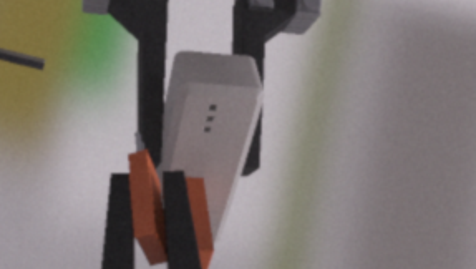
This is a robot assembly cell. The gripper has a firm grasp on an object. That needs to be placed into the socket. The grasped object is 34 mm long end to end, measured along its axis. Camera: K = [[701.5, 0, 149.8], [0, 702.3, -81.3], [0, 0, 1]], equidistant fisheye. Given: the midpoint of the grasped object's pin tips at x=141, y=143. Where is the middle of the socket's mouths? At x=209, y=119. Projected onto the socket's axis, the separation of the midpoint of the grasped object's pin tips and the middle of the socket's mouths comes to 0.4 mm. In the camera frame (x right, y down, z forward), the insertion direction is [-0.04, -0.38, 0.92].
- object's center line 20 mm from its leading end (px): x=147, y=202
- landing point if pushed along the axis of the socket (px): x=141, y=142
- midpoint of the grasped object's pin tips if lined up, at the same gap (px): x=209, y=120

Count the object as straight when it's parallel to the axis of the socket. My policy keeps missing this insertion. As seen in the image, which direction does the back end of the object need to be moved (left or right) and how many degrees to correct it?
Left, 2 degrees

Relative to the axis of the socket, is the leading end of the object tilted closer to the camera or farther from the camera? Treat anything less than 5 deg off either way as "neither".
neither

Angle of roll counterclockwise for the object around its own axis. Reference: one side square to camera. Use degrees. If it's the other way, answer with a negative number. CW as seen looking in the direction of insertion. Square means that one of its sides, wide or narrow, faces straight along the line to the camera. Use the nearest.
+12

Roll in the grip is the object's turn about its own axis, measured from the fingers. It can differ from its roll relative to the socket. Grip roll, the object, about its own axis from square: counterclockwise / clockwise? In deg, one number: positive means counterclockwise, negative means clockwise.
+15

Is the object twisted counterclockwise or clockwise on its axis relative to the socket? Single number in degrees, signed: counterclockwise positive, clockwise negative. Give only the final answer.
+25

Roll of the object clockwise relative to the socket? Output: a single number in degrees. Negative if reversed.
-25

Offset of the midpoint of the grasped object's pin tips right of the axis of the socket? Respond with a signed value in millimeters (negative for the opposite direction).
-17

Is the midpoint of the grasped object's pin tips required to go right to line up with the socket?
yes

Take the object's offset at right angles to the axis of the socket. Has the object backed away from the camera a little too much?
Yes

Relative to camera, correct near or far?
Near
